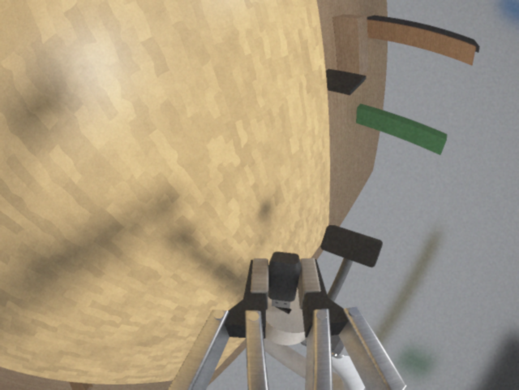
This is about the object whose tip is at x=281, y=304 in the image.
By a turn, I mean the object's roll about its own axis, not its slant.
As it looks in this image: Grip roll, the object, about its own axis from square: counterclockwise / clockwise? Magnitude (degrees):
clockwise, 9°
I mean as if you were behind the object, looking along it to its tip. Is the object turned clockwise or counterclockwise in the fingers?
clockwise
